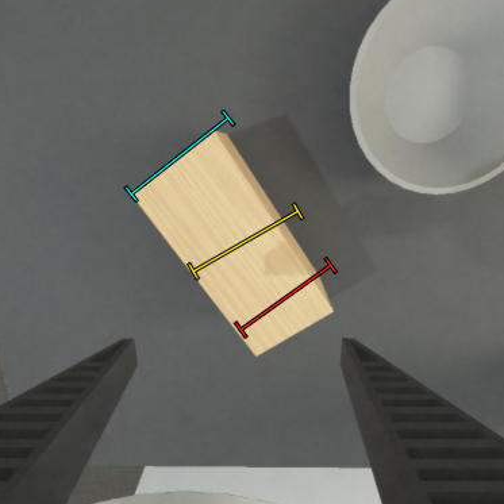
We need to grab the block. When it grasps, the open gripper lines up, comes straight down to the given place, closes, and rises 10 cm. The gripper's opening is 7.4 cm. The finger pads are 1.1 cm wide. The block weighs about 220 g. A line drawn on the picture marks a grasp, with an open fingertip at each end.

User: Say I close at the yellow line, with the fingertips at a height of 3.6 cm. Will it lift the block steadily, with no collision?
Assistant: Yes
